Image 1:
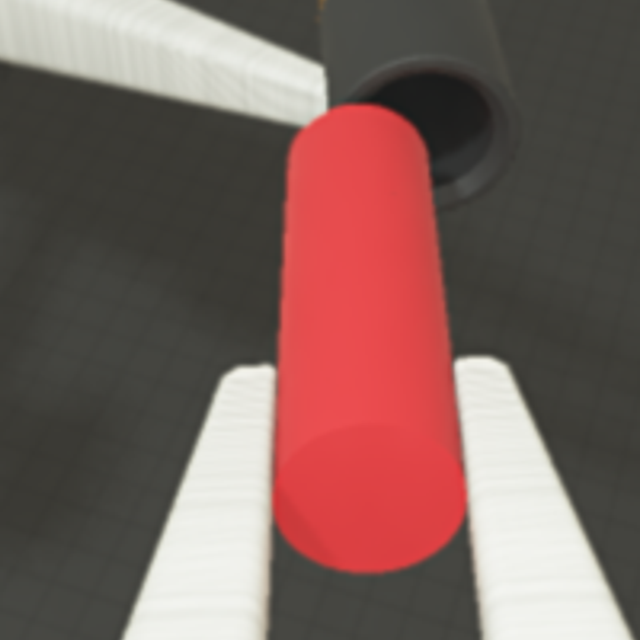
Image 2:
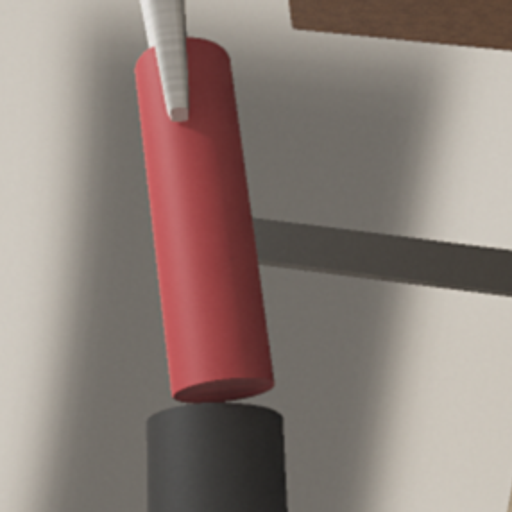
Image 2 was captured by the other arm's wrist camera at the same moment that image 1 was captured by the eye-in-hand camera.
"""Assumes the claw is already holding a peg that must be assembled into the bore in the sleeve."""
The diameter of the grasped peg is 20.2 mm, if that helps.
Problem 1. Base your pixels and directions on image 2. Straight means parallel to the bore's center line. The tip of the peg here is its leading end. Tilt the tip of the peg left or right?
Left

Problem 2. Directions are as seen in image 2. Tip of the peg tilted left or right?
Right

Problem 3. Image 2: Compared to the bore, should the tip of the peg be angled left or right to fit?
Left.

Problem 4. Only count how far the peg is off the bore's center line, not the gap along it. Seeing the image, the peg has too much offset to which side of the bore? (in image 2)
The right

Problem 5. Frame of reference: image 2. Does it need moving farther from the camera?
Yes.

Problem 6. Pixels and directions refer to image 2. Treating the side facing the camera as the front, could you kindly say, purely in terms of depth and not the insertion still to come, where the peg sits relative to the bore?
In front of it

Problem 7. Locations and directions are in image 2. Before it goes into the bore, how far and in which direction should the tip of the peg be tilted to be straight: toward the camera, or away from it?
3° toward the camera

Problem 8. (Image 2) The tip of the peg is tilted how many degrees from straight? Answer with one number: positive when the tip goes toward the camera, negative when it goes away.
-3°

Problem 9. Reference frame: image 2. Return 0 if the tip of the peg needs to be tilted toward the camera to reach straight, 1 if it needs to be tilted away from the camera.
0
